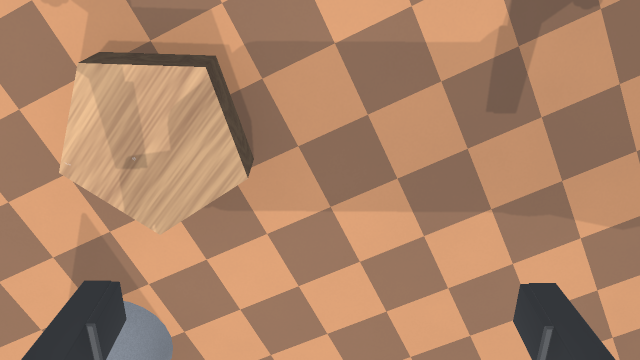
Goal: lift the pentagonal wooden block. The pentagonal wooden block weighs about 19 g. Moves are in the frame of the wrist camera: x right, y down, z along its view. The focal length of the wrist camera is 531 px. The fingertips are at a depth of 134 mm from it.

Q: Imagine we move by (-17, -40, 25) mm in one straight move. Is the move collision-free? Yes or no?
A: No

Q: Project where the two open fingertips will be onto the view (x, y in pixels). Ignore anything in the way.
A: (99, 147) and (429, 149)

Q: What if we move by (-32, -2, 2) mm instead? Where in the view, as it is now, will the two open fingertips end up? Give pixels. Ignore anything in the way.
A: (3, 288) and (389, 291)

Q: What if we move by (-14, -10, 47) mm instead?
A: (134, 238) and (424, 239)

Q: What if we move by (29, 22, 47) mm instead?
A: (258, 334) and (548, 336)

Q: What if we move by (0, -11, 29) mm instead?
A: (158, 243) and (481, 245)
